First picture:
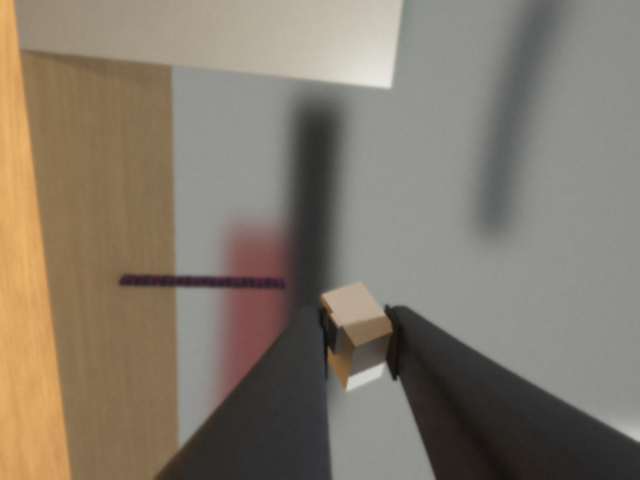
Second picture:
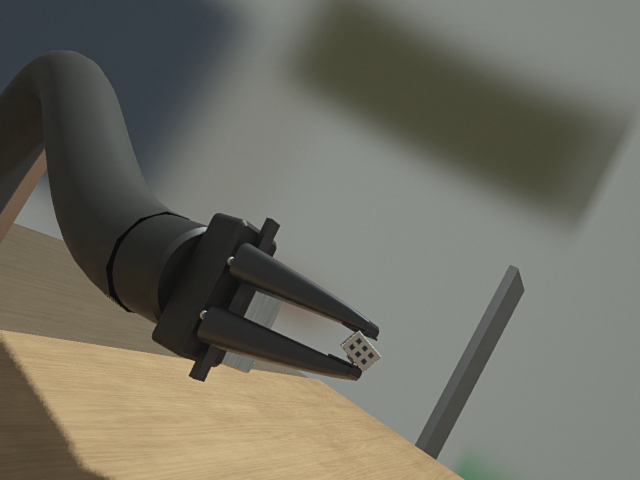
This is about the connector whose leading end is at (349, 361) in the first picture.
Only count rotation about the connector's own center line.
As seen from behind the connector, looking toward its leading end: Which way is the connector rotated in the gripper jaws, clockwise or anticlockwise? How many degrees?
26 deg anticlockwise
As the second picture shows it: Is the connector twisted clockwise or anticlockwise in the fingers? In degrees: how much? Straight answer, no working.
26 deg clockwise
